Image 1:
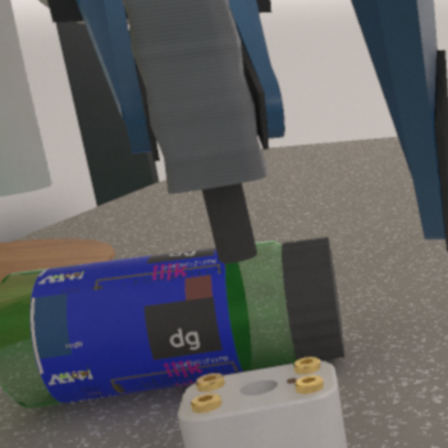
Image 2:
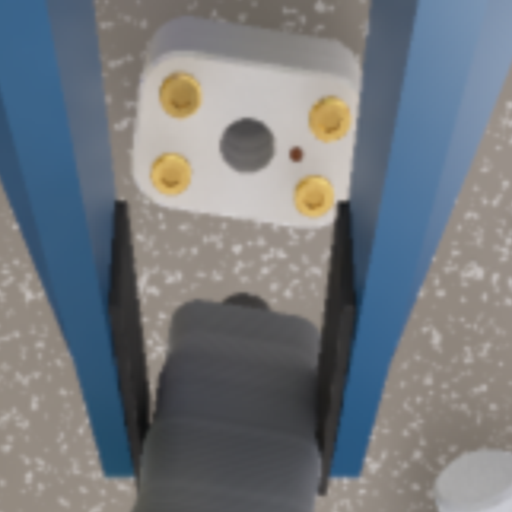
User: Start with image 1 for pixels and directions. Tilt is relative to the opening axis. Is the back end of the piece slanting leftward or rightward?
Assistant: It slants leftward.

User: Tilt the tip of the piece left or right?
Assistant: Left

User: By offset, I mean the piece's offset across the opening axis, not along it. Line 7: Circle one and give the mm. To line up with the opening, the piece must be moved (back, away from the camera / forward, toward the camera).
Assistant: Back, away from the camera, 9.8 mm
